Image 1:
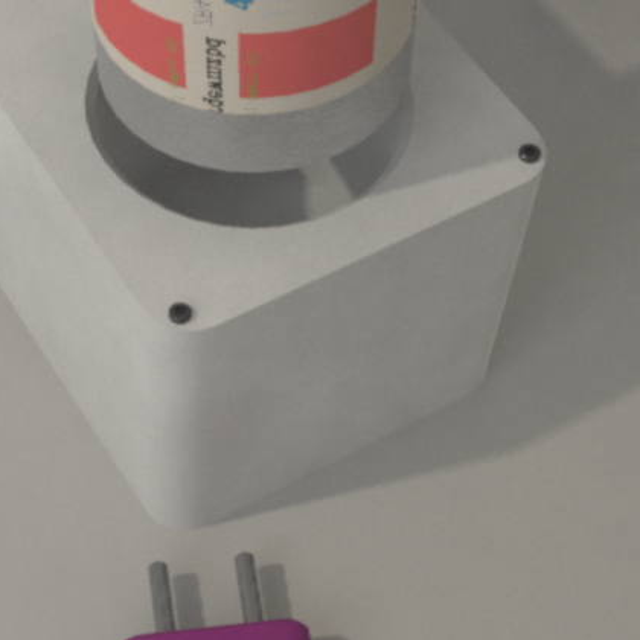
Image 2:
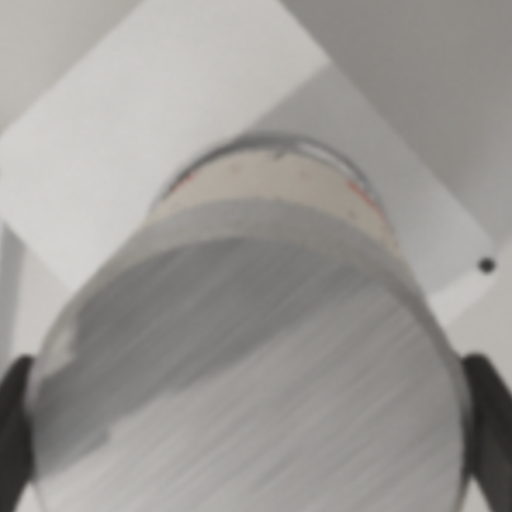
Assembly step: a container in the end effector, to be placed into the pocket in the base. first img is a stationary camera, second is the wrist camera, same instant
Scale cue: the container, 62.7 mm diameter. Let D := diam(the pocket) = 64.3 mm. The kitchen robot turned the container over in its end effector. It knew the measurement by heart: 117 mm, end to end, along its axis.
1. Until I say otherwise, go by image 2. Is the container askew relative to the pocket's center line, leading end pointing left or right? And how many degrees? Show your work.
Leading end at (269, 266)
50 mm back along its center line: (262, 317)
If it were straight, that would be at (275, 319)
The difference has a component of 13.3 px left
At about 4.89 px/mm, that's 13.3 / 4.89 = 2.7 mm
Its rear end leans asin(2.7 / 50) = 3° that way, so its leading end points right
Answer: Right, 3°

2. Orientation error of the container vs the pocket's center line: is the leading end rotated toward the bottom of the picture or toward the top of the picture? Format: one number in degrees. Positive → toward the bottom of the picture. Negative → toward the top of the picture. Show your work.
Leading end at (269, 266)
50 mm back along its center line: (262, 317)
If it were straight, that would be at (275, 319)
The difference has a component of 1.2 px toward the top of the picture
At about 4.7 px/mm, that's 1.2 / 4.7 = 0.3 mm
Its rear end leans asin(0.3 / 50) = 0° that way
Answer: 0

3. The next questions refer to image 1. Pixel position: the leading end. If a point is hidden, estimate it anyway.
(254, 62)

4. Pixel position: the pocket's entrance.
(249, 100)

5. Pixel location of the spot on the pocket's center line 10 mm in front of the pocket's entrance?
(251, 65)

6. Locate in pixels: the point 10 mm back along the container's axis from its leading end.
(253, 25)

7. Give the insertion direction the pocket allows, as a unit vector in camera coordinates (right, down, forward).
[-0.03, 0.55, 0.84]

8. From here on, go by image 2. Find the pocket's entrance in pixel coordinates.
(266, 257)

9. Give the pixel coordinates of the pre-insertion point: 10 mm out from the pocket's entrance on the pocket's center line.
(267, 265)

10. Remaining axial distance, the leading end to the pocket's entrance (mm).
11.2 mm

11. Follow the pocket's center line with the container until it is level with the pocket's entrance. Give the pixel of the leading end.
(268, 257)

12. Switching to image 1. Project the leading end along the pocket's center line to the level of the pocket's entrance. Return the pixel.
(251, 101)
